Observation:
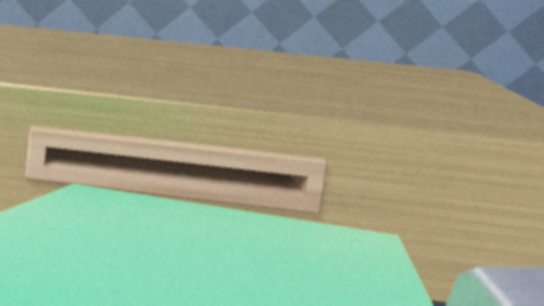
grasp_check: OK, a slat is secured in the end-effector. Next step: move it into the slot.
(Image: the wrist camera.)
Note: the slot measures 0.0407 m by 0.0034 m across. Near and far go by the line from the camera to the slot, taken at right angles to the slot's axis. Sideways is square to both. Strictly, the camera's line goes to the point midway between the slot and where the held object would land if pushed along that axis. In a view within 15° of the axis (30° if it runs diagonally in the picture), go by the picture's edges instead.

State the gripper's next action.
Swing the slat's back end 10 degrees right and 24 degrees to the far side, pivoting on its tip. Turn it 3 degrees clockwise, as seen from its back end. Move the slat 2.8 mm left and 1.4 mm to the far side. Then push it straight in.

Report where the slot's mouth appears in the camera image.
[173, 171]

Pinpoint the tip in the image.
[222, 219]

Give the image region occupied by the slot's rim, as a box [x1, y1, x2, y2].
[43, 146, 308, 196]

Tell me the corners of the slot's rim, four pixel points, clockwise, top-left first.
[45, 146], [308, 176], [305, 196], [43, 166]

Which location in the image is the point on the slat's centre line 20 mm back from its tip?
[203, 243]

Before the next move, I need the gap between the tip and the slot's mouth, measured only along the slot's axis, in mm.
22.0 mm

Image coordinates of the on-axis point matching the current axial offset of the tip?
[208, 236]

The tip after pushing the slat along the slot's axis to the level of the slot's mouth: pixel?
[185, 156]
